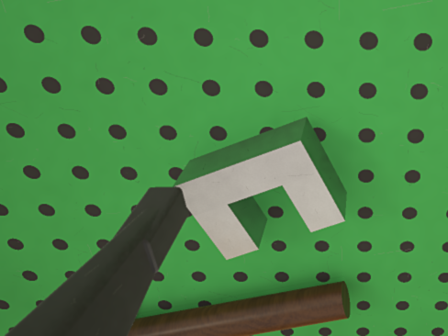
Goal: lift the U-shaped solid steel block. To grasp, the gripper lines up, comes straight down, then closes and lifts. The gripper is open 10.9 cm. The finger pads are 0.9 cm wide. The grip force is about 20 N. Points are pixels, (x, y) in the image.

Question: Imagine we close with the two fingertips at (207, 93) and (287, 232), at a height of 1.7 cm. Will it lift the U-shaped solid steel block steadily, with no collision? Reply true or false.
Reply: true
